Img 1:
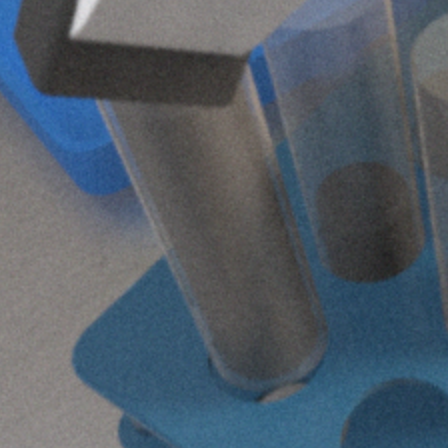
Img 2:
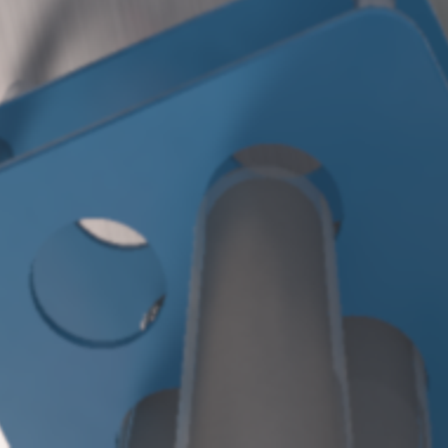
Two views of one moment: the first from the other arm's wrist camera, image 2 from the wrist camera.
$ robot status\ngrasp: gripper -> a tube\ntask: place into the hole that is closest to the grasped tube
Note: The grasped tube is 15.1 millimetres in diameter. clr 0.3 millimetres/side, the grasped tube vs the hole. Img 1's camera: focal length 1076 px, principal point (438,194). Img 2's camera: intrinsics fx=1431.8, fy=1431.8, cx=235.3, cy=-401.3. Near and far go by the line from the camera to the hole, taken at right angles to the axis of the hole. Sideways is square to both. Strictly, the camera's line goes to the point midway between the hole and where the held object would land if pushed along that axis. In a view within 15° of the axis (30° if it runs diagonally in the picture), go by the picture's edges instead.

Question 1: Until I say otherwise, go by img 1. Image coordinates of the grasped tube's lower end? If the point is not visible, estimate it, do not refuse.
(271,345)

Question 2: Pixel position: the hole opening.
(267,350)

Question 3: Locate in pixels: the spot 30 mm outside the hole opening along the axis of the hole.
(213,202)

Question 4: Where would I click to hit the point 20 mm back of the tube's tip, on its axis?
(234,244)

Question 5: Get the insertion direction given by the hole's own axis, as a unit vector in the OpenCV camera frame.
[0.08, 0.65, 0.76]

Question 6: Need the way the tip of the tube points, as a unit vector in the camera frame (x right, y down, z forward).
[0.11, 0.68, 0.72]

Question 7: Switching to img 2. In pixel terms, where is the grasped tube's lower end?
(264,224)

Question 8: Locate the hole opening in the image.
(272,210)

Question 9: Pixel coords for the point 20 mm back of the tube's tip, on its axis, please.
(264,336)

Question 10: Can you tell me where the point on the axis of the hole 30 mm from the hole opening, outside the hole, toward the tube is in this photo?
(257,384)

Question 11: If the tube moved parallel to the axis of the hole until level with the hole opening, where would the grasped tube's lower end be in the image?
(264,215)

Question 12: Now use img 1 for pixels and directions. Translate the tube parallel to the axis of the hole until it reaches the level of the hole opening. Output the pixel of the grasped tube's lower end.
(274,352)

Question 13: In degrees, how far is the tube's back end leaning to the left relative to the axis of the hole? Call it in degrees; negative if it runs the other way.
0

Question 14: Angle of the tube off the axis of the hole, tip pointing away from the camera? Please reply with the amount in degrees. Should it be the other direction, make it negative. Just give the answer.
-3

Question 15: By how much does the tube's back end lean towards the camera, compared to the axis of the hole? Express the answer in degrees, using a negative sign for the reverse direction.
-3

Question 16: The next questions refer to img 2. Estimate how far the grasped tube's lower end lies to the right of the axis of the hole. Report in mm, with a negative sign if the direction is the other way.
-1
